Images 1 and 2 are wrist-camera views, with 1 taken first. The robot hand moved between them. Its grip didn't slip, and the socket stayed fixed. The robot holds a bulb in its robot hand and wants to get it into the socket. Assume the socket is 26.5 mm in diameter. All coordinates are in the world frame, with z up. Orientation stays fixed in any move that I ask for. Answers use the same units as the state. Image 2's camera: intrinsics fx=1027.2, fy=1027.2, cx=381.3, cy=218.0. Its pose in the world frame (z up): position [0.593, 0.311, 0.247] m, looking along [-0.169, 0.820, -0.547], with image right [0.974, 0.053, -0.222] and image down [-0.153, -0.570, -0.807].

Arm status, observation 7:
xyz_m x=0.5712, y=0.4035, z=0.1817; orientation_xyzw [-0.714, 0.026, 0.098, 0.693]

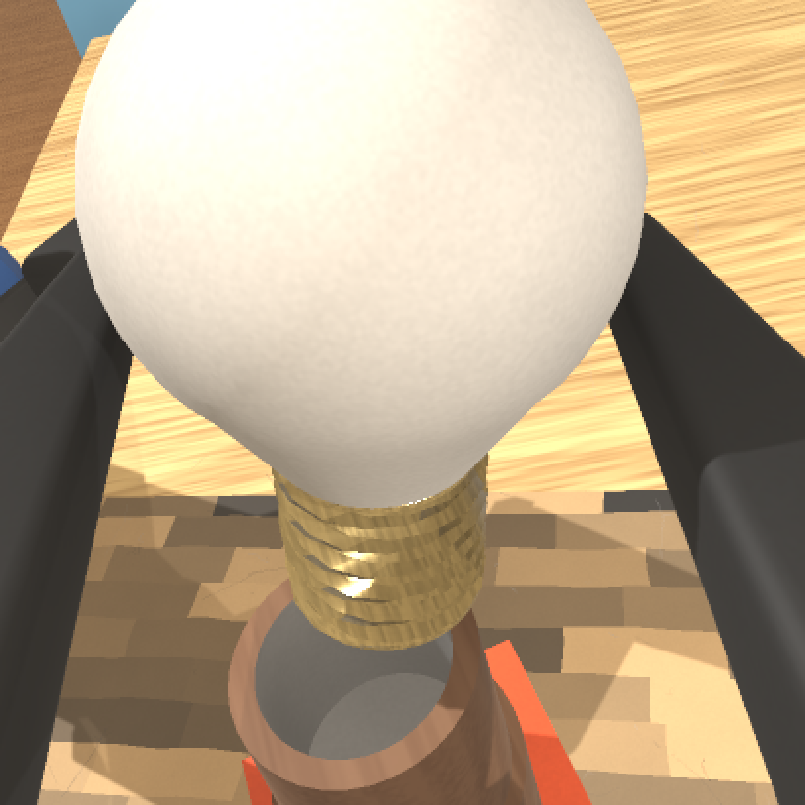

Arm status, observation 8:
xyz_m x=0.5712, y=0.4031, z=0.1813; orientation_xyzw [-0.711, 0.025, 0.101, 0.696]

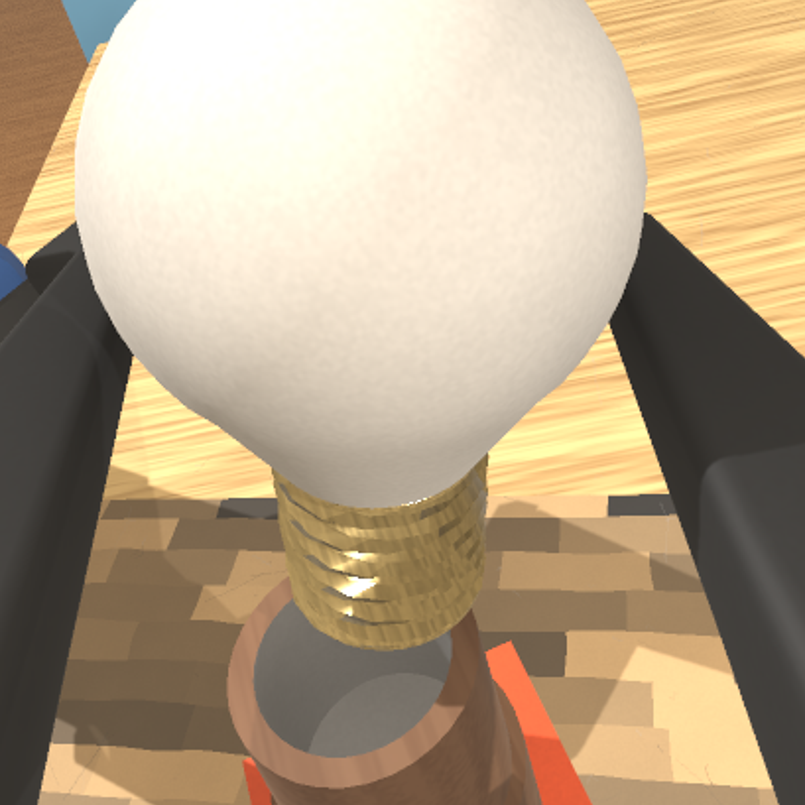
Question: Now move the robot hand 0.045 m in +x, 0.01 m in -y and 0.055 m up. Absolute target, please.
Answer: x=0.6162, y=0.3931, z=0.2363
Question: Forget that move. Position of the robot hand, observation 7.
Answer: x=0.5712, y=0.4035, z=0.1817
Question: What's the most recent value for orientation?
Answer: [-0.711, 0.025, 0.101, 0.696]
